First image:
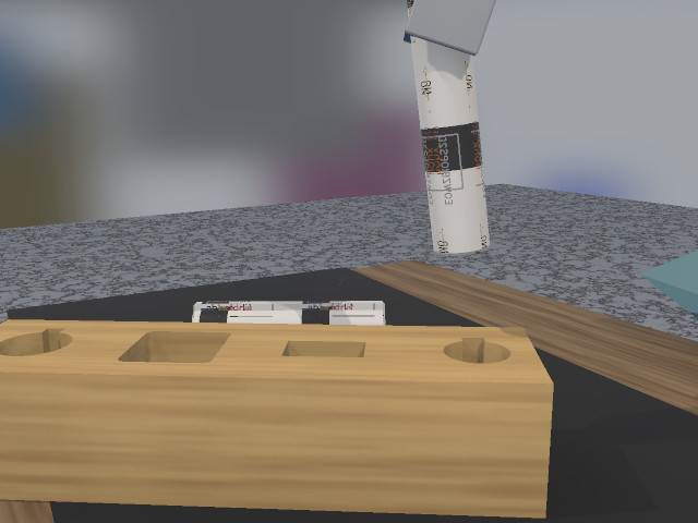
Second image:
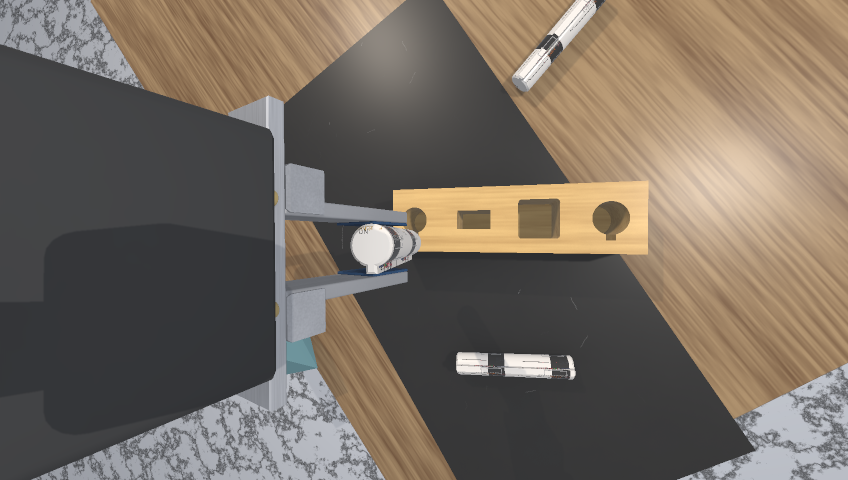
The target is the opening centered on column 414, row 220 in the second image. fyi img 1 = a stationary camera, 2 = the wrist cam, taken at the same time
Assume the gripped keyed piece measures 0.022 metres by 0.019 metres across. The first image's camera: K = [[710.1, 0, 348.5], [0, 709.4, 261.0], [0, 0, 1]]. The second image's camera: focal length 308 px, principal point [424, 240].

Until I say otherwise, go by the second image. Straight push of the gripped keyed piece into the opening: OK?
No. Tilt the gripped keyed piece's back end 7.1 degrees away from the camera, pivoting on its tip. Shift the gripped keyed piece 18.0 mm up in the image and 5.6 mm away from the camera. Then guide it straight in.
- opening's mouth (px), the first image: [476, 351]
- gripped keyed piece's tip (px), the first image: [461, 250]
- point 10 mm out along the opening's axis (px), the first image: [477, 322]
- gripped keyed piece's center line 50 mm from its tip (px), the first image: [447, 101]
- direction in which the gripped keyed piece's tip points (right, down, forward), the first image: [0.13, 0.97, 0.21]
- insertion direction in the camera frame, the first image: [0.01, 0.98, 0.22]
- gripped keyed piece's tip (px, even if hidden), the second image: [408, 242]
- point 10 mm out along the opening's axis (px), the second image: [410, 219]
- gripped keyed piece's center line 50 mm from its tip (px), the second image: [394, 243]
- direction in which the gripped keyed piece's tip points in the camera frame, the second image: [0.12, 0.00, 0.99]
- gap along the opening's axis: 29.8 mm
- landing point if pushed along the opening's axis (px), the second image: [418, 242]
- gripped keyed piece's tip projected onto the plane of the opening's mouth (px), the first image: [459, 333]
